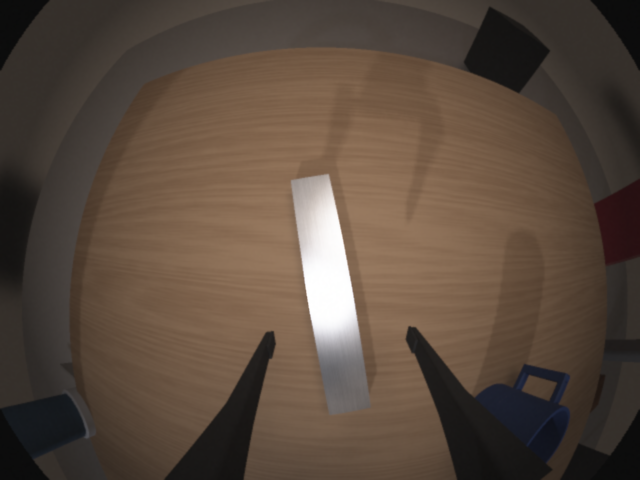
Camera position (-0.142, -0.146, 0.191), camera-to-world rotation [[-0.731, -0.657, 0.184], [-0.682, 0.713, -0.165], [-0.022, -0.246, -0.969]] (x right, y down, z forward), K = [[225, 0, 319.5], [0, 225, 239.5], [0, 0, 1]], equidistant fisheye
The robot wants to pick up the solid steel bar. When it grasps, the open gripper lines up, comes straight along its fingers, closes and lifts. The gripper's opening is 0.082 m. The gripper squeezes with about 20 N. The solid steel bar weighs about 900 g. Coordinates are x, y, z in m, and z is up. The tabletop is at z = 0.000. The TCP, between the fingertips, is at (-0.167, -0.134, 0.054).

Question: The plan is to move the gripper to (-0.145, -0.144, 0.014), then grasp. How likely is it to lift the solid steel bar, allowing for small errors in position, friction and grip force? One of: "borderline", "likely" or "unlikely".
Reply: borderline

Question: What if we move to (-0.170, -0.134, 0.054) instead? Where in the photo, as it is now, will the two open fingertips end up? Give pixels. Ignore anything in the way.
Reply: (278, 340) and (409, 335)

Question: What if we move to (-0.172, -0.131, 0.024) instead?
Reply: (285, 337) and (394, 333)

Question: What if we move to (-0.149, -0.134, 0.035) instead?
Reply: (262, 314) and (379, 313)

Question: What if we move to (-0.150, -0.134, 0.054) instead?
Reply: (255, 317) and (387, 315)
